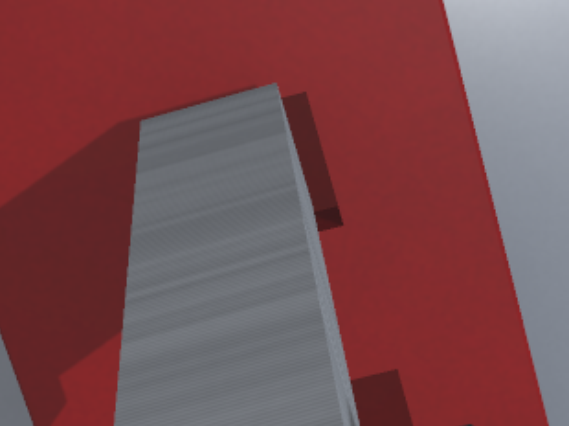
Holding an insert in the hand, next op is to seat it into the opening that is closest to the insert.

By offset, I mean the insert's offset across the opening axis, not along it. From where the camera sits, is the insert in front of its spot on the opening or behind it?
in front
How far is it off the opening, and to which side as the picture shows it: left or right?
2.4 mm to the left
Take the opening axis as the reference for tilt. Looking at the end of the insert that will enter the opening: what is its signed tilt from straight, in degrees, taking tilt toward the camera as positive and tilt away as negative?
3°
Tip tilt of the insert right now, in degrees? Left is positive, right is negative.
+5°
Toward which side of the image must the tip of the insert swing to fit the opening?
Right
